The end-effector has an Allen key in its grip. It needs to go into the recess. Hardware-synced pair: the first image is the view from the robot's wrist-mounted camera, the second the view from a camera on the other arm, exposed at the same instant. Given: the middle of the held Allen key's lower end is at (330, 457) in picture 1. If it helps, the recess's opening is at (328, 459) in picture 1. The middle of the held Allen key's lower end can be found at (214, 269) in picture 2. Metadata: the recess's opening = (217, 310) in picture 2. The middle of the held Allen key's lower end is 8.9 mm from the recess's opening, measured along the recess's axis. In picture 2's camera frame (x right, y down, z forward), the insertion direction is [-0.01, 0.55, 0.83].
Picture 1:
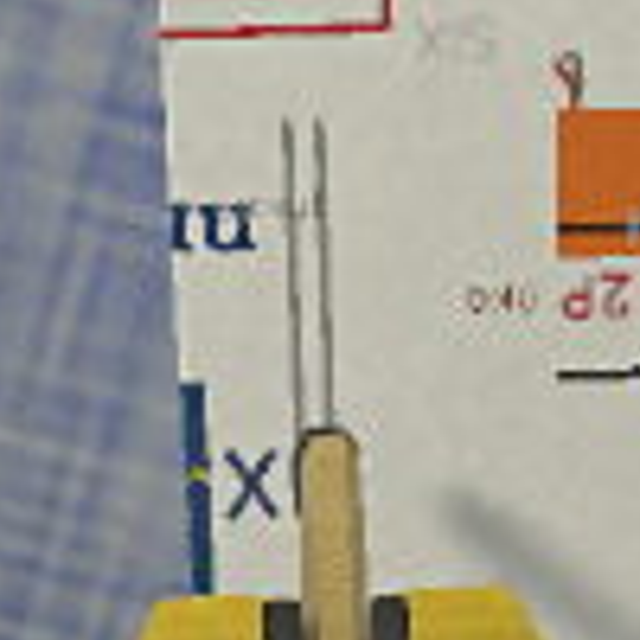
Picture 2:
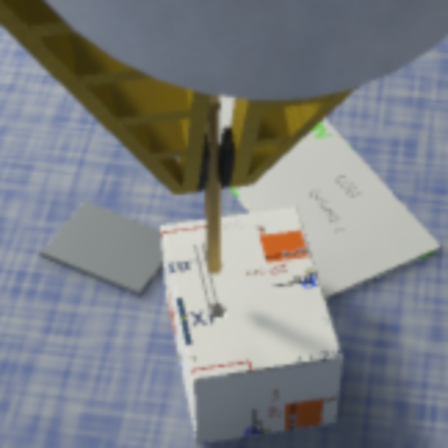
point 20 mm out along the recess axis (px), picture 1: (331, 604)
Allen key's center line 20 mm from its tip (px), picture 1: (335, 611)
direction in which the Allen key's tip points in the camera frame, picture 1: [-0.03, -0.37, 0.93]
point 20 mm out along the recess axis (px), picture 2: (215, 245)
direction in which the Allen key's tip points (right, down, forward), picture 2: [-0.01, 0.56, 0.83]
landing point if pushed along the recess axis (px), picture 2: (215, 297)
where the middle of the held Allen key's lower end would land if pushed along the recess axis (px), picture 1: (329, 399)
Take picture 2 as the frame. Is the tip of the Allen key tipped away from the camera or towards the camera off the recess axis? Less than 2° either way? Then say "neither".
neither
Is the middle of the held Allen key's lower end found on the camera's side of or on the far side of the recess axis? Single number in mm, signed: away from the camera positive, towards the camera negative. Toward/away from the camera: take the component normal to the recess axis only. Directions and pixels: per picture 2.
+3.8
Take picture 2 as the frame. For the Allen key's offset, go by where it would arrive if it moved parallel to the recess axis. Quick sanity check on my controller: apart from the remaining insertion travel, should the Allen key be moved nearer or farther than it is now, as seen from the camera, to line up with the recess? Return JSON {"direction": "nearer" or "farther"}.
{"direction": "nearer"}
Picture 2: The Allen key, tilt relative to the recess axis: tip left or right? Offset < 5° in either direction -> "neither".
neither
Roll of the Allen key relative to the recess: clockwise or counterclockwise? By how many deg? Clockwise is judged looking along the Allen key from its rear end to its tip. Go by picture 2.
Unclear from this view: somewhere between 8.0° clockwise and 21.0° counterclockwise. A closer look or another angle would help.
